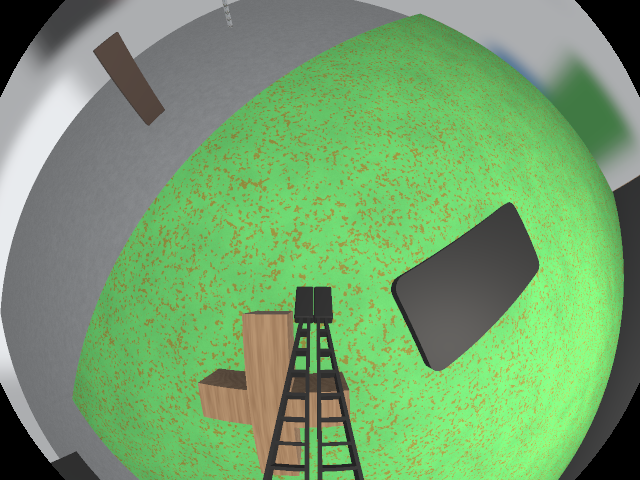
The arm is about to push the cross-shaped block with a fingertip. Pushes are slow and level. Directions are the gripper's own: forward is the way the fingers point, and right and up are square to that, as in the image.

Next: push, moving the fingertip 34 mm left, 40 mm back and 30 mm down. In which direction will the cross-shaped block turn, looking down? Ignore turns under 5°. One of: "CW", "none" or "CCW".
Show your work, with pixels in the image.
The push goes from (313, 290) to (257, 367).
In the image, it goes mostly down.
The center of mass is at (275, 398).
The push's line passes left of the center of mass.
Pushing down, left of the center of mass, turns it counterclockwise.
Answer: CCW
